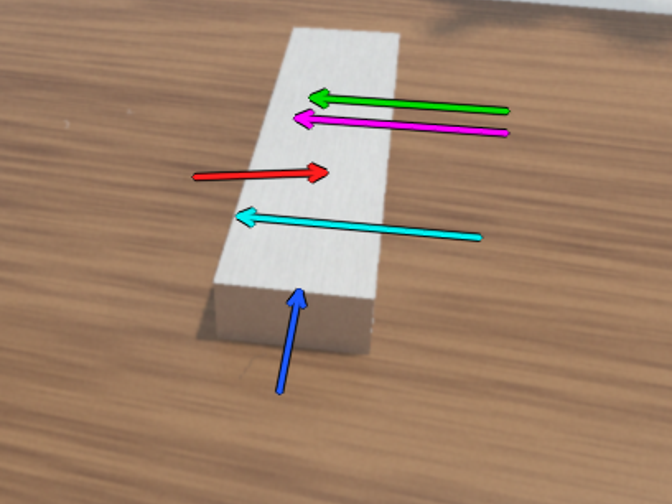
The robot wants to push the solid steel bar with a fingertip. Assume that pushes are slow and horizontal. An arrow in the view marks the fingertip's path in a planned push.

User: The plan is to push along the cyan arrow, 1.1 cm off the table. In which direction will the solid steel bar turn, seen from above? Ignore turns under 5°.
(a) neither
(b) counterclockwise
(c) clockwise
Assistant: c
